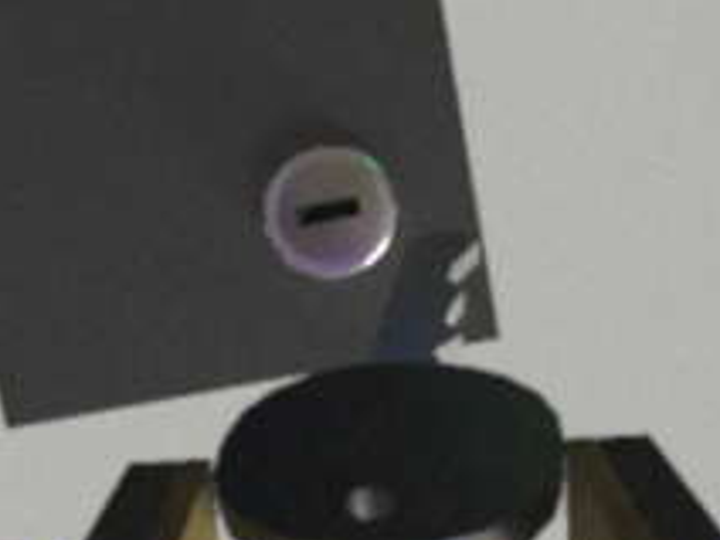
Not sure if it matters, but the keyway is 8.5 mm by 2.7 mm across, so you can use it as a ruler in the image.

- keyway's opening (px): (328, 211)
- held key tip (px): (447, 240)
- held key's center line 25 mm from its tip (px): (420, 344)
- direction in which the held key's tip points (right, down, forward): [0.17, -0.46, 0.87]

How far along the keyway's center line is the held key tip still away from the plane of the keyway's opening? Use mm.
Unclear from nearly end-on: about 16 to 34 mm. A look from the side would settle it.
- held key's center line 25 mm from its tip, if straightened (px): (464, 277)
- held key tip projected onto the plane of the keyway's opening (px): (433, 209)

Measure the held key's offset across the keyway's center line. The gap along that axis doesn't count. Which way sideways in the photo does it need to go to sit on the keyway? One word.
left

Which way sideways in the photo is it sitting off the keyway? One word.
right

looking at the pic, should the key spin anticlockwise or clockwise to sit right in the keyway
anticlockwise

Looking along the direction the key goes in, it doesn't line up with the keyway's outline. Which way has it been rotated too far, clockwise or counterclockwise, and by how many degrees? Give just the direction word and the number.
clockwise 7

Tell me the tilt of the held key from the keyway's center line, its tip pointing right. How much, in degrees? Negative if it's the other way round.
9

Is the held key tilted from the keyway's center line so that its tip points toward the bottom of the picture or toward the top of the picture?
up

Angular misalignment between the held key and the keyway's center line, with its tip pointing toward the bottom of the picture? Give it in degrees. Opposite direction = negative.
-15
